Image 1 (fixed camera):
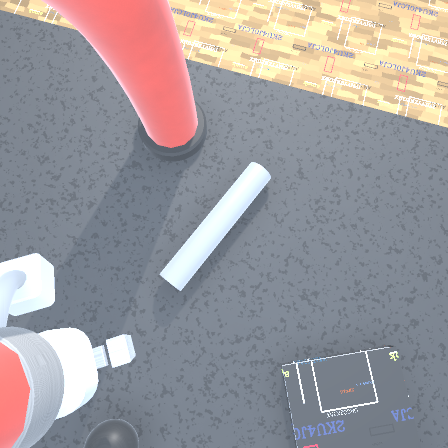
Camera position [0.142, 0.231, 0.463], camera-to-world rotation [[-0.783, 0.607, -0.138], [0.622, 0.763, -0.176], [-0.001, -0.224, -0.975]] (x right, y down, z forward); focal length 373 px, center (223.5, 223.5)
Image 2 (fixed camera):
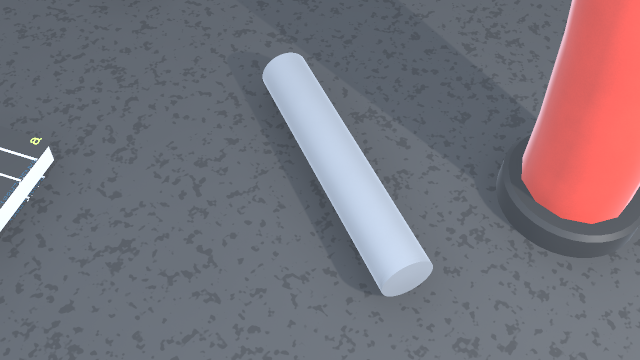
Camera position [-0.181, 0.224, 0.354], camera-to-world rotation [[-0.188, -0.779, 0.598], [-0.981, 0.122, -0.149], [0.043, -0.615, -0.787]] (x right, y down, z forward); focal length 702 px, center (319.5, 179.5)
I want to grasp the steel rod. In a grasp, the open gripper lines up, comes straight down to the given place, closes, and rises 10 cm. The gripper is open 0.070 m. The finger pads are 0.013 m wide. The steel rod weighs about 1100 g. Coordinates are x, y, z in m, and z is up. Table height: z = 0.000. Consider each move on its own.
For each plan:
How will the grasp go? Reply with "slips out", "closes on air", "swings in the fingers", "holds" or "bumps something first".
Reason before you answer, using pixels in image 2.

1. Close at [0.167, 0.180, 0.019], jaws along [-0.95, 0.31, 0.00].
Open fingertips: [257, 112] and [274, 42]
Their height above the table: 0.019 m
Way in: clear.
The fingers overlap it by 0.012 m from their tips.
They meet a corner or a slope.
That's too steep for friction to hold.
Answer: slips out

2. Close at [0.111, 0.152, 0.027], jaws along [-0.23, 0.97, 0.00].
Open fingertips: [271, 139] and [372, 109]
Their height above the table: 0.027 m
Way in: clear.
The fingers overlap it by 0.005 m from their tips.
They meet a corner or a slope.
That's too steep for friction to hold.
Answer: slips out
